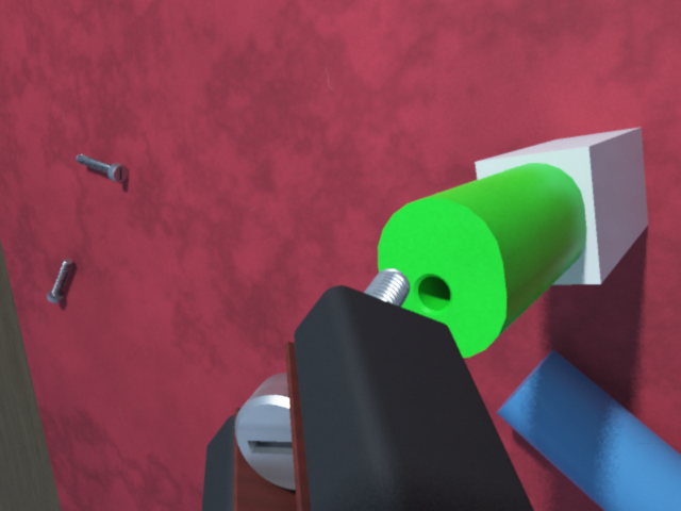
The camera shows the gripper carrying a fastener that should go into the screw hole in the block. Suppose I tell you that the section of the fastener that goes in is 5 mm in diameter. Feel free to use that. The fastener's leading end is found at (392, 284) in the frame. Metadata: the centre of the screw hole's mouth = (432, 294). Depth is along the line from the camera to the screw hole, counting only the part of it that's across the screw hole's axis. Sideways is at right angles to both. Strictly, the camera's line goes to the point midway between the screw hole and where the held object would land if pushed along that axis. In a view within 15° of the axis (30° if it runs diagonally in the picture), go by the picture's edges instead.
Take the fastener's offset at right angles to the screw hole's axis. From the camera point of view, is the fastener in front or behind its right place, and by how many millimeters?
In front, 3.0 mm
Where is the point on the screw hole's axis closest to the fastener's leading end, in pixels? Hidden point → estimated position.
(392, 320)
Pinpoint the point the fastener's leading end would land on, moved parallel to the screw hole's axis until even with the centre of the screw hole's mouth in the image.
(433, 262)
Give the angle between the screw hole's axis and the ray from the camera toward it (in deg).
31.1°
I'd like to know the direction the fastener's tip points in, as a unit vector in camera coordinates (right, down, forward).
[0.35, -0.36, 0.87]
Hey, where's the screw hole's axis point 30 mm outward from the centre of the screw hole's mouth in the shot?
(315, 370)
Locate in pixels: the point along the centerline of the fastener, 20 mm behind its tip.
(341, 360)
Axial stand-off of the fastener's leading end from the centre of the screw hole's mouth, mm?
12.4 mm
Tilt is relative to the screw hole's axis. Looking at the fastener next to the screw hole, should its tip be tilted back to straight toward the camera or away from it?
Its tip should be tilted back toward the camera.
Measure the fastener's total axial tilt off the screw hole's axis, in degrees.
14.9°
